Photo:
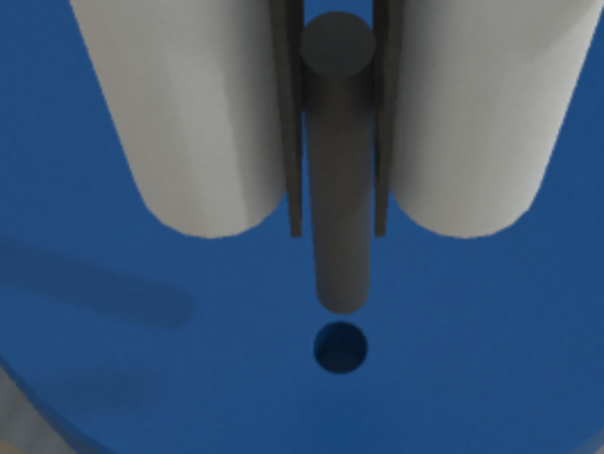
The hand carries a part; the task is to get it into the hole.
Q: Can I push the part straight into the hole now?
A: Yes. It's lined up and straight, so push it straight in.

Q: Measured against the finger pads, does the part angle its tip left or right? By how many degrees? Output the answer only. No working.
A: Right, 1 degree

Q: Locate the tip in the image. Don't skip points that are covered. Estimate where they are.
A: [342, 289]

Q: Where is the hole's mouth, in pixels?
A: [339, 347]

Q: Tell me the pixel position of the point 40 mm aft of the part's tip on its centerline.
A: [337, 52]

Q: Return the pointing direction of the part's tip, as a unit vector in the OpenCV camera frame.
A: [0.01, 0.42, 0.91]

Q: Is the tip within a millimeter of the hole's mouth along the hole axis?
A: No

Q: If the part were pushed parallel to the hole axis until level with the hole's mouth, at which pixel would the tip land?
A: [343, 351]
